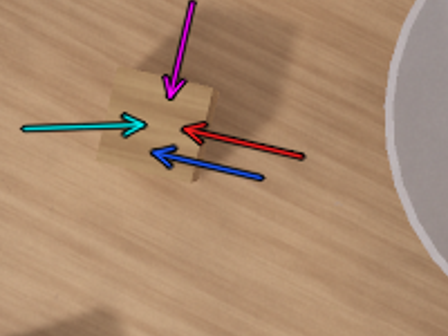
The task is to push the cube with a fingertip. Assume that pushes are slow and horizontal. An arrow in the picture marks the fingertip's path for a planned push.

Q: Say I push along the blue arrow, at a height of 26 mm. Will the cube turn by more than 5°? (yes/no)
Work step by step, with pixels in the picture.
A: The push goes from (261, 177) to (154, 152).
In the picture, it goes mostly left.
The center of mass is at (159, 125).
The push's line passes below the center of mass.
Pushing left, below the center of mass, turns it clockwise.
Answer: yes
